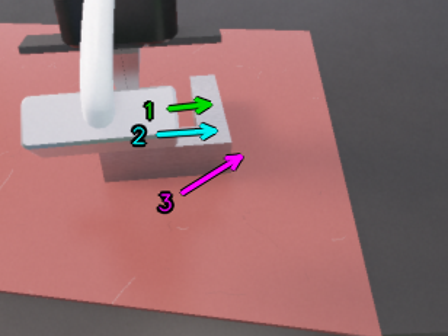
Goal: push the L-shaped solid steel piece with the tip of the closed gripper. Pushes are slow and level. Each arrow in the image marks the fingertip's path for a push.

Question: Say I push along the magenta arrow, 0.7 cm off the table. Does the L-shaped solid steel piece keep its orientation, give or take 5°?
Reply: No
